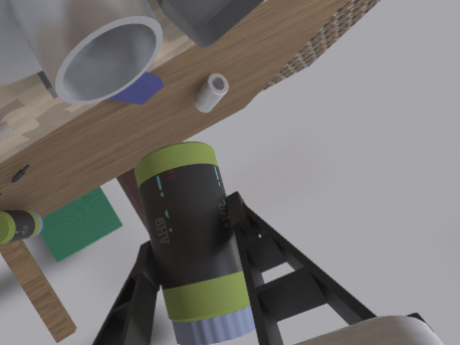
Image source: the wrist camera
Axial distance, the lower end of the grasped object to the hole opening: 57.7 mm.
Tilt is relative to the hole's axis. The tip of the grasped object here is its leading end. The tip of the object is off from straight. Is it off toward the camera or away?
away
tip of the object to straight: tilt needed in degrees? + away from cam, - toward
-13°
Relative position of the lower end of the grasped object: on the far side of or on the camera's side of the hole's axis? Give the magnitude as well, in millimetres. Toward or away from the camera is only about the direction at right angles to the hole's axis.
15.8 mm to the far side
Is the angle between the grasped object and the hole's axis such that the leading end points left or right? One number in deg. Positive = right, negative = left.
15
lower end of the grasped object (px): x=173, y=159
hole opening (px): x=111, y=66
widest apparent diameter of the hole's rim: 107 px
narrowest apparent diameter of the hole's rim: 56 px
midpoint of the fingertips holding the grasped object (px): x=192, y=229
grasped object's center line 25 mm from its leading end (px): x=183, y=199
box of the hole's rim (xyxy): [62, 23, 156, 100]
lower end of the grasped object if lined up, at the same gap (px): x=164, y=160
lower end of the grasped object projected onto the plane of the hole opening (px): x=124, y=74
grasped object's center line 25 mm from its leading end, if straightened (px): x=194, y=195
